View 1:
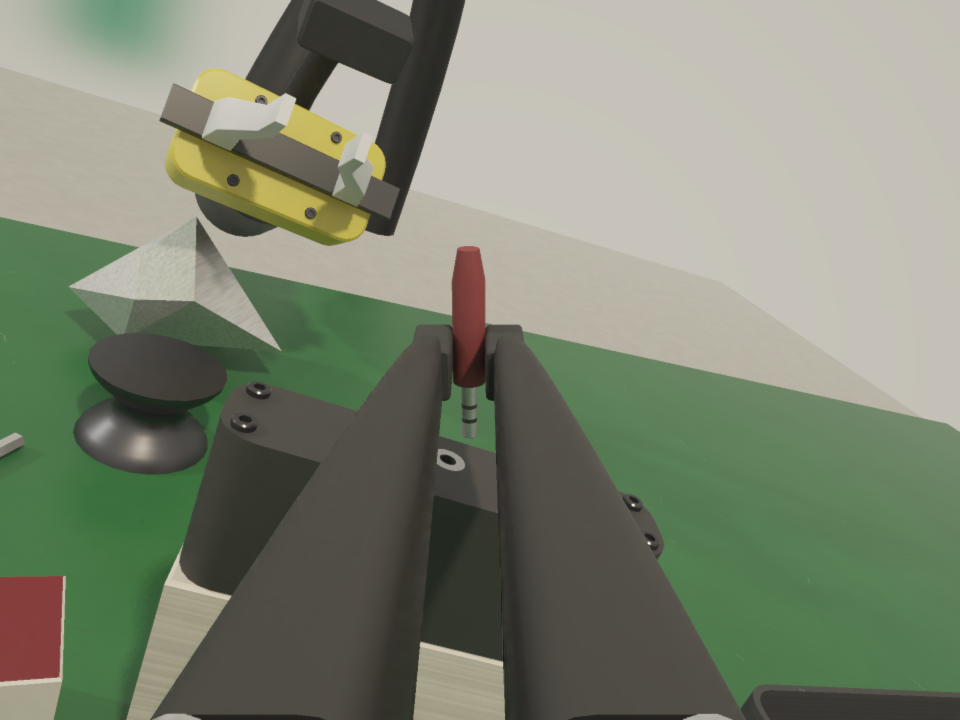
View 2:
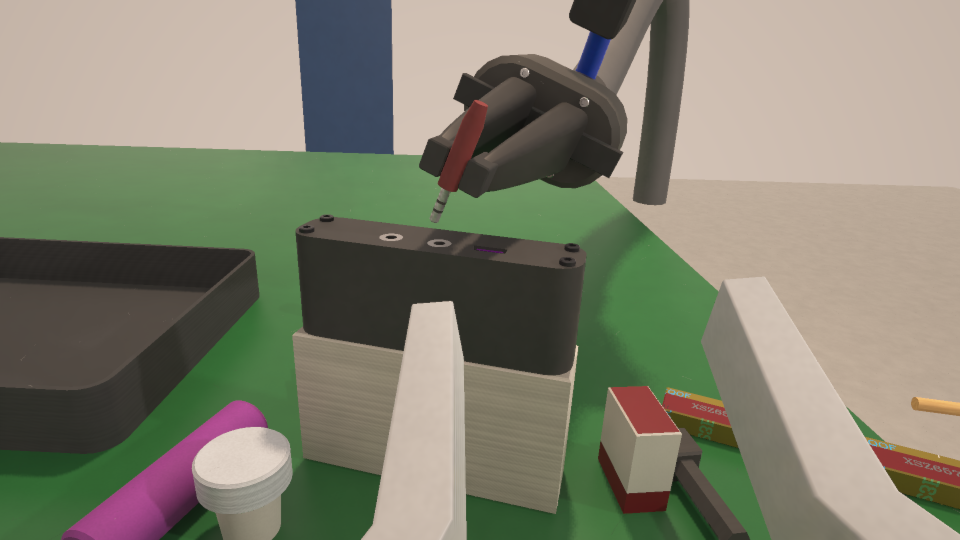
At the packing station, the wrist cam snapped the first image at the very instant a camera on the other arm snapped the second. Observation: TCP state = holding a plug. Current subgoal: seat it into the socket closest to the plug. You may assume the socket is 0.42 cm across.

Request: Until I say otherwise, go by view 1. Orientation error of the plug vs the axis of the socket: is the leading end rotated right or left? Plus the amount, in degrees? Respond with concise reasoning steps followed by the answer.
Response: Leading end at [469, 436]
30 mm back along its center line: [468, 313]
If it were straight, that would be at [518, 323]
The difference has a component of 49.6 px left
At about 4.6 px/mm, that's 49.6 / 4.6 = 10.8 mm
Its upper end leans asin(10.8 / 30) = 21° that way, so its leading end points right
Final answer: Right, 21°
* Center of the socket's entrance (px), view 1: [447, 459]
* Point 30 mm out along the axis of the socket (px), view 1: [494, 350]
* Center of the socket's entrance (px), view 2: [439, 243]
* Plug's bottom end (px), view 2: [433, 221]
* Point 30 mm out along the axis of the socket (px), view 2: [440, 159]
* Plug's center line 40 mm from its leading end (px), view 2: [475, 116]
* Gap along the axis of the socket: 7.9 mm
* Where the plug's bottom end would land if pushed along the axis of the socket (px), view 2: [433, 242]
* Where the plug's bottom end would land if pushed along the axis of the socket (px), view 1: [457, 463]
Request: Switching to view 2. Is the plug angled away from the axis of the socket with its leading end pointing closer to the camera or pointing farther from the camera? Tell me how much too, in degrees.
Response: Farther, 9°
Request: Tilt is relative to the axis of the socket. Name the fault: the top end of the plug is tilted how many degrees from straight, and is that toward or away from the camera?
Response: 9 degrees toward the camera
